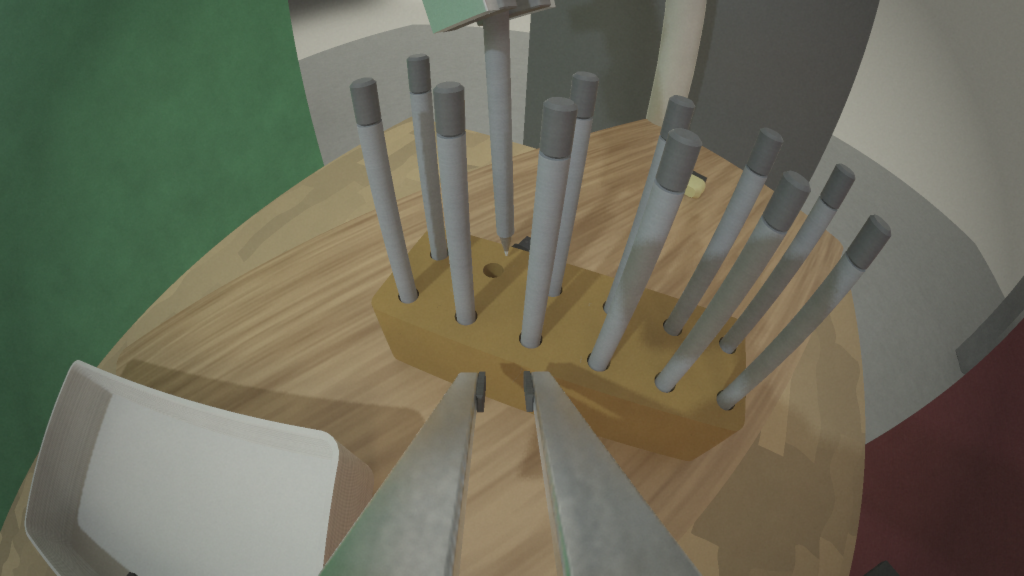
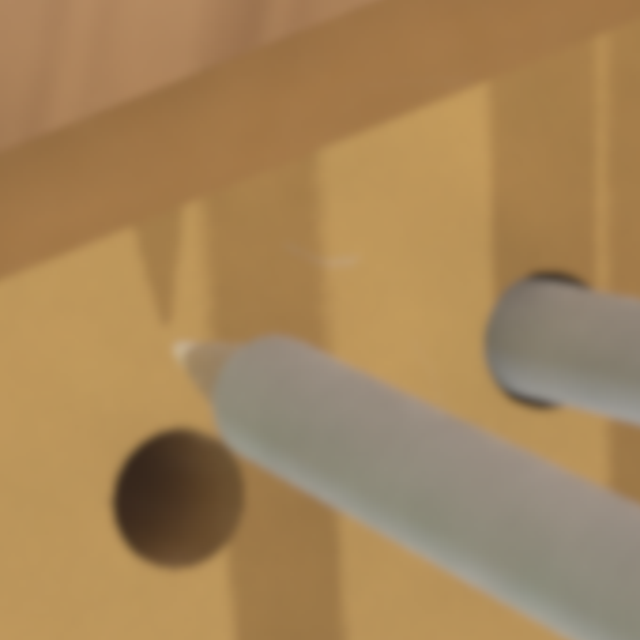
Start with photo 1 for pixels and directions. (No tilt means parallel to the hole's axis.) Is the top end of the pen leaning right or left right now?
Left

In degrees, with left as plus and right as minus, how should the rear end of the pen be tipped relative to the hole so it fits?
-3.3°

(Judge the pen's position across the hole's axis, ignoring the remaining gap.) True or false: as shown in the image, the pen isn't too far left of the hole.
True

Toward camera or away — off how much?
8 mm away from the camera.

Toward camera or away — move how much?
8 mm toward the camera.

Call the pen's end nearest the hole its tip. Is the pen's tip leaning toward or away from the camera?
It's leaning away from the camera.

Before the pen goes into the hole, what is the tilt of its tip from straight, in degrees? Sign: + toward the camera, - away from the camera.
-3.8°
